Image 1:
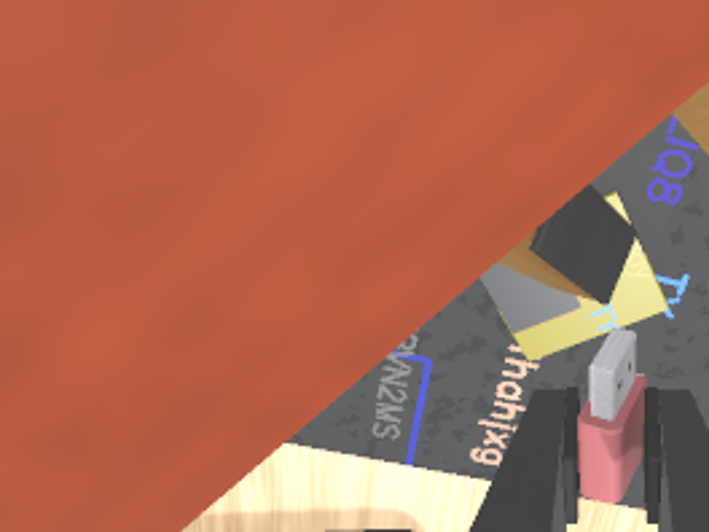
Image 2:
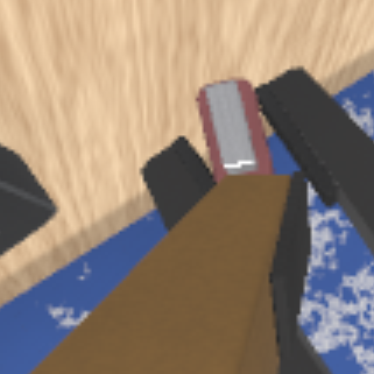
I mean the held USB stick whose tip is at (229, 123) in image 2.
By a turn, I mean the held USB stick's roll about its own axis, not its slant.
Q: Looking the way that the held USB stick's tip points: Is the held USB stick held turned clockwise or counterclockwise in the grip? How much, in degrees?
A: 20.4° counterclockwise
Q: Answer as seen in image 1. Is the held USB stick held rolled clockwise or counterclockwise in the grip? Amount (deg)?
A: 20.4° clockwise
